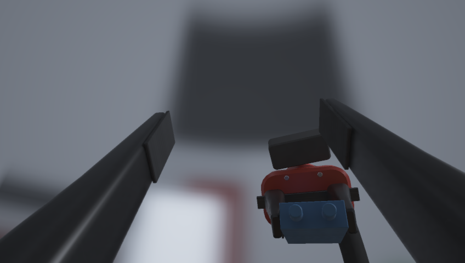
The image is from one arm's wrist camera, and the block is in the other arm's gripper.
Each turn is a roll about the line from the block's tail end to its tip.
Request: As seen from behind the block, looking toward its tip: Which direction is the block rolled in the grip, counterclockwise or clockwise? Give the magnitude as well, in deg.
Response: counterclockwise, 2°
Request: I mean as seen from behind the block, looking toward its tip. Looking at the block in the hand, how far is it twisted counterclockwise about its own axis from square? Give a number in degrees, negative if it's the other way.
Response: +2
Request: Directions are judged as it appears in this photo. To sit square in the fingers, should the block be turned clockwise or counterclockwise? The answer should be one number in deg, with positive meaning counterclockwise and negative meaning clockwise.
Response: +2
